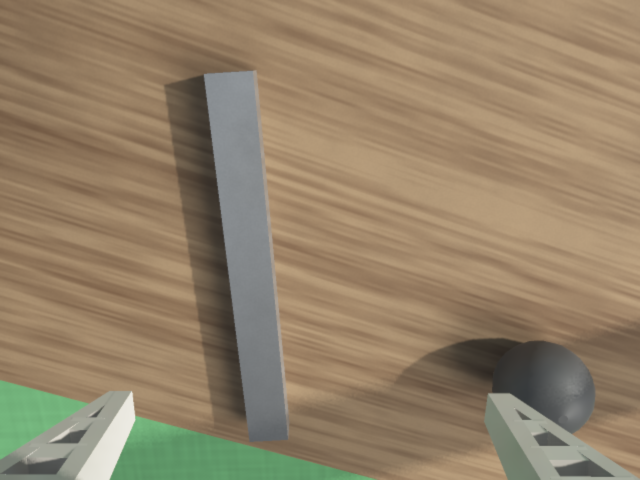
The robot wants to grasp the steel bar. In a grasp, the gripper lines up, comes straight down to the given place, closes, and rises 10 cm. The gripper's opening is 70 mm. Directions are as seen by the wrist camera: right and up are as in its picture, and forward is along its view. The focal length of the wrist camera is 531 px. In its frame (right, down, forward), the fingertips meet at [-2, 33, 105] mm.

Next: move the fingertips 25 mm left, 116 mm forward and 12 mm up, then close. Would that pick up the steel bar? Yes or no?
No

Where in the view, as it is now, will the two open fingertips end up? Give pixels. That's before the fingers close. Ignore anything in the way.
[170, 290] and [338, 292]

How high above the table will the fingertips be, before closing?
16 mm
